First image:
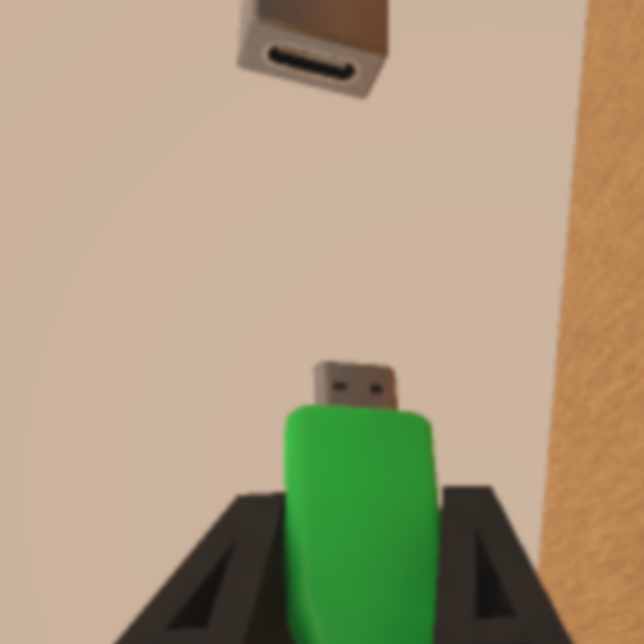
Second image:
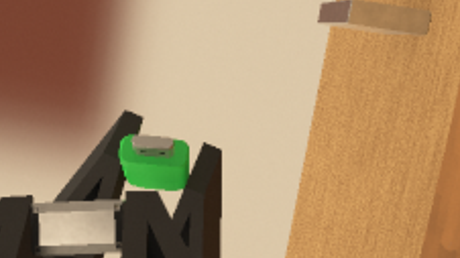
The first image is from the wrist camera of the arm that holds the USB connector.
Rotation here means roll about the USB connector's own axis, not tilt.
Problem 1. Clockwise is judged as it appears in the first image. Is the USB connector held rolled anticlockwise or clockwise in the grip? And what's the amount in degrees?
17 degrees clockwise
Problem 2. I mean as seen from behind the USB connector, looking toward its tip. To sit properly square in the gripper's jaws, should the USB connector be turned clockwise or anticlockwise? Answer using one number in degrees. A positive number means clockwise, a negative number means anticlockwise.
-17
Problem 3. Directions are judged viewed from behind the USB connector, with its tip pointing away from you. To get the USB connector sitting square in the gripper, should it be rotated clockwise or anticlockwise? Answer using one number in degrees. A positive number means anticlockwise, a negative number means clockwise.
17
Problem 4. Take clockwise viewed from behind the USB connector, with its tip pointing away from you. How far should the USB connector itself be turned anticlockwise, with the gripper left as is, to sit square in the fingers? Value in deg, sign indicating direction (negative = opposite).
17
